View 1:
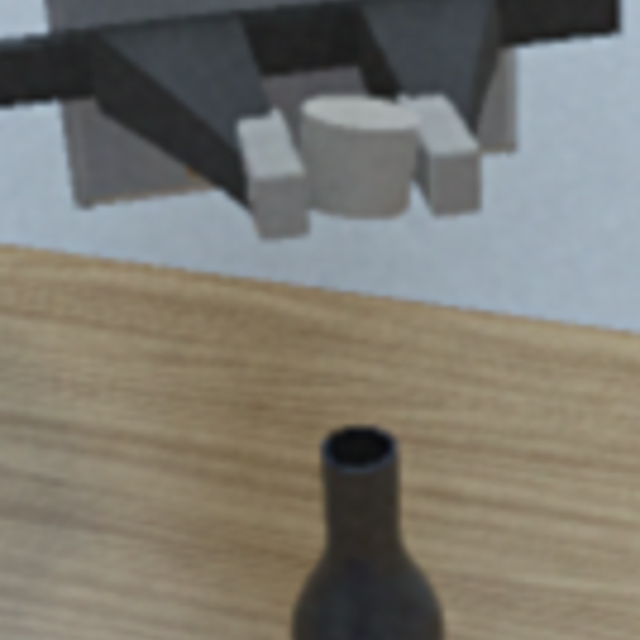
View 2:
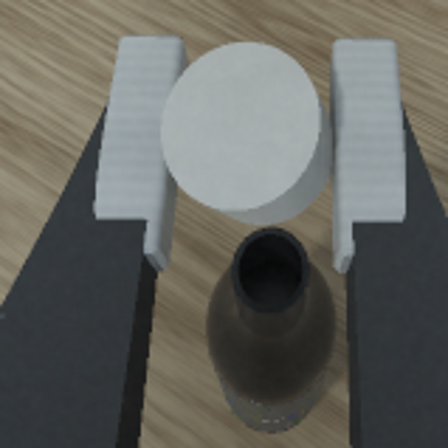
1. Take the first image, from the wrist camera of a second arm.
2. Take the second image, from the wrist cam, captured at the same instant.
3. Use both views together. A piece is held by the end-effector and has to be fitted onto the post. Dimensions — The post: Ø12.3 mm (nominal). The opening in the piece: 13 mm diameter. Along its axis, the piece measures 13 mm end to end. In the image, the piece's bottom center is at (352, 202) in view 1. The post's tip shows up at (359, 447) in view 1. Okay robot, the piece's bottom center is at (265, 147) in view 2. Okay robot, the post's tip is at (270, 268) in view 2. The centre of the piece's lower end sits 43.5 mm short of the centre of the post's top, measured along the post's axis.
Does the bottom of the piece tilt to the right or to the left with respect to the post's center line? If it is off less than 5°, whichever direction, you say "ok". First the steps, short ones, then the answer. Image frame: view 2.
Bottom at (265, 147)
10 mm back along its center line: (245, 127)
If it were straight, that would be at (264, 108)
The difference has a component of 18.0 px to the left
At about 9.94 px/mm, that's 18.0 / 9.94 = 1.8 mm
Its upper end leans asin(1.8 / 10) = 10° that way, so its bottom points to the right
So: right
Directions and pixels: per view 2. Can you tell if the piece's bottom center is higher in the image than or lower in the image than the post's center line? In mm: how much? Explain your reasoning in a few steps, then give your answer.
Bottom at (265, 147), post at (270, 268)
Gap along the axis ≈ 43.5 mm
Pushed straight on, it lands at (268, 257)
Its miss has a component of 11.2 px toward the top of the picture
Scale that way ≈ 7.09 px/mm
Offset = 11.2 / 7.09 = 1.6 mm
So: 1.6 mm higher
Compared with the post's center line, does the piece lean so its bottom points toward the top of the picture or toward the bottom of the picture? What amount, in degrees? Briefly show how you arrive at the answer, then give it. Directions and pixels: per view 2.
Bottom at (265, 147)
10 mm back along its center line: (245, 127)
If it were straight, that would be at (264, 108)
The difference has a component of 17.9 px toward the bottom of the picture
At about 9.61 px/mm, that's 17.9 / 9.61 = 1.9 mm
Its upper end leans asin(1.9 / 10) = 11° that way, so its bottom points toward the top of the picture
So: 11° up
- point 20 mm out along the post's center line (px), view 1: (354, 338)
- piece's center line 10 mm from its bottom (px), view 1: (360, 131)
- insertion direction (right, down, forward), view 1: [0.03, 0.82, 0.57]
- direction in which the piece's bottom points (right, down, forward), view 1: [-0.11, 0.92, 0.37]
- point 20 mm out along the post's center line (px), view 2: (269, 228)
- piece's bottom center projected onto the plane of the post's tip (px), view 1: (363, 453)
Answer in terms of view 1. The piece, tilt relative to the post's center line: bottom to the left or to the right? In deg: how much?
8° left
